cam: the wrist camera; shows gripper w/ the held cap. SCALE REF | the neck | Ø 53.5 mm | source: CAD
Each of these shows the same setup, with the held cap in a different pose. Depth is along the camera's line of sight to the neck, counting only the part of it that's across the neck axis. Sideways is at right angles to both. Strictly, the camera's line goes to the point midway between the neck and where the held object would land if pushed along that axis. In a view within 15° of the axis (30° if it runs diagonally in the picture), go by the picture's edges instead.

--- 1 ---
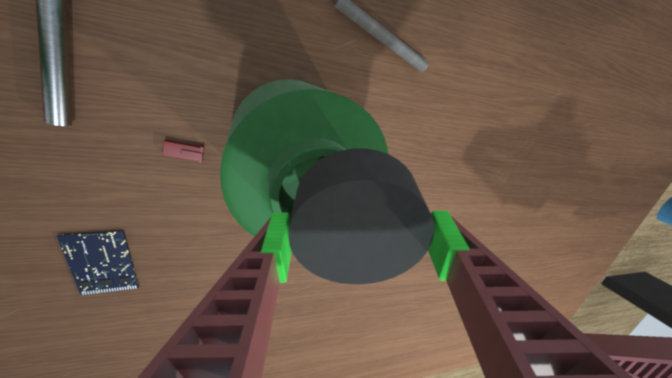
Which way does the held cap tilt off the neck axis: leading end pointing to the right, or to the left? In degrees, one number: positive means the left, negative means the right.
-18
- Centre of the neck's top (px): (321, 196)

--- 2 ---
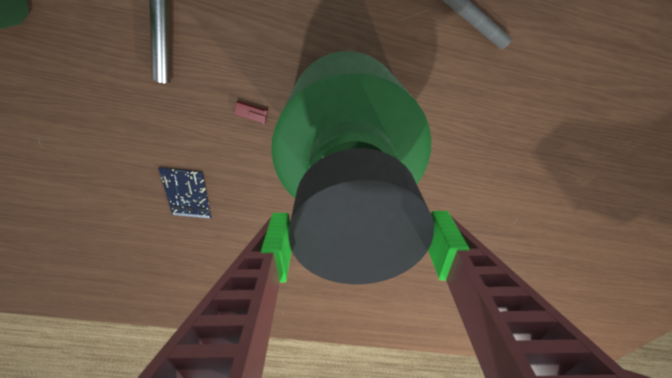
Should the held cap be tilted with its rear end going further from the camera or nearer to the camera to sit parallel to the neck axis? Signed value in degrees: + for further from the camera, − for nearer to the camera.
0
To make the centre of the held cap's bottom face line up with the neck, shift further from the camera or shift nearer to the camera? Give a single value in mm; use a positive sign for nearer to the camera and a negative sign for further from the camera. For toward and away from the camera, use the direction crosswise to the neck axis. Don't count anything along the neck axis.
0.0
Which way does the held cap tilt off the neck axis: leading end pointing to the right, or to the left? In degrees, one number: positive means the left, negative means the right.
0
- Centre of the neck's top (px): (353, 176)

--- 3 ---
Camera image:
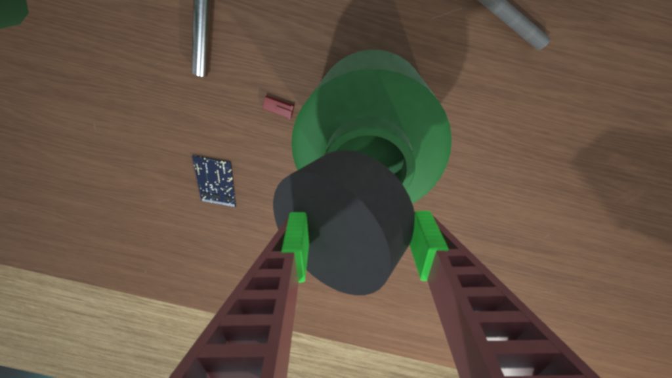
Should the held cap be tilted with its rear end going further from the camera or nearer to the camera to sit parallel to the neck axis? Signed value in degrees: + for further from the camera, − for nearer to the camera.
3
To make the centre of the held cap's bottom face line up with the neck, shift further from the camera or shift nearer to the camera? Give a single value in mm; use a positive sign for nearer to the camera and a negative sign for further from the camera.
3.1
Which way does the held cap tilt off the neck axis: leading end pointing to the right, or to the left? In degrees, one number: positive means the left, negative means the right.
-28
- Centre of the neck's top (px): (367, 171)

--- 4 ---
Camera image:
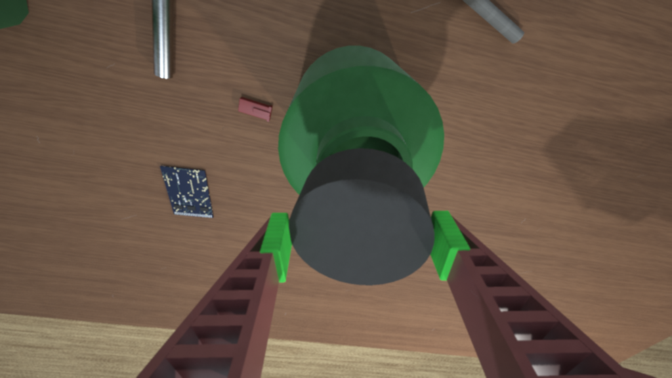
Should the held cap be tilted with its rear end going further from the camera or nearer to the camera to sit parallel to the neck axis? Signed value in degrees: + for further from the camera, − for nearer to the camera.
2
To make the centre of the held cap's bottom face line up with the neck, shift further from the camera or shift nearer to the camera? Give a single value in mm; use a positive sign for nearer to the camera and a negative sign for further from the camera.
3.9
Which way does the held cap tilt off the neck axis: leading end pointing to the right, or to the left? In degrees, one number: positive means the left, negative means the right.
-8
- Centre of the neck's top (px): (364, 173)

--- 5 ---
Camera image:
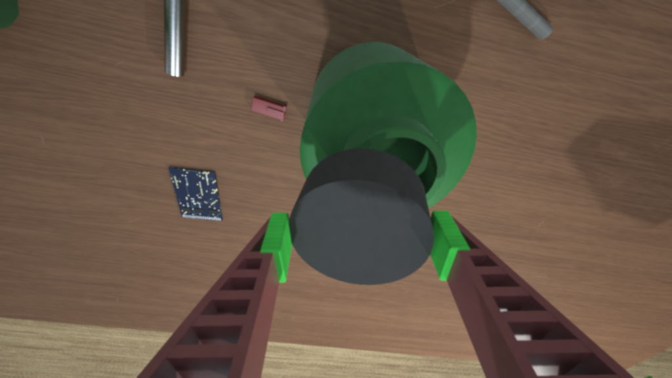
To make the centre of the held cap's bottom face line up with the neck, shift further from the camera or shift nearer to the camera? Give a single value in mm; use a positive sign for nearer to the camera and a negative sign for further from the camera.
2.4
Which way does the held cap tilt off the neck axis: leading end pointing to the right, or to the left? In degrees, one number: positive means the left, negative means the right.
-9
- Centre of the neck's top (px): (393, 177)

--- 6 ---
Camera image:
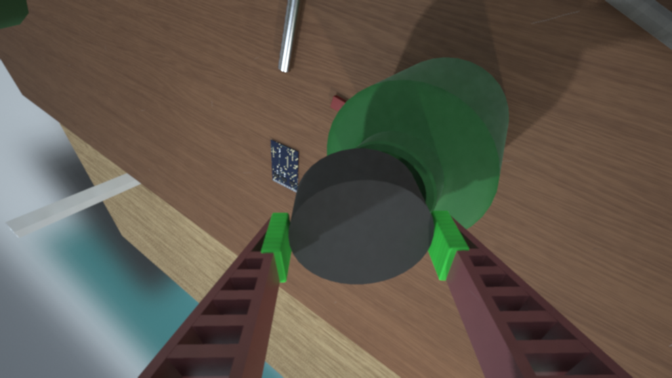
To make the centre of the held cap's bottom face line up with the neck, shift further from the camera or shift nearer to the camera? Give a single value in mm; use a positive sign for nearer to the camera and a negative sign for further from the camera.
3.5
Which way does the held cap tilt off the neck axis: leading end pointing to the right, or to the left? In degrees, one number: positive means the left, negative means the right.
28
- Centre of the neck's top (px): (384, 189)
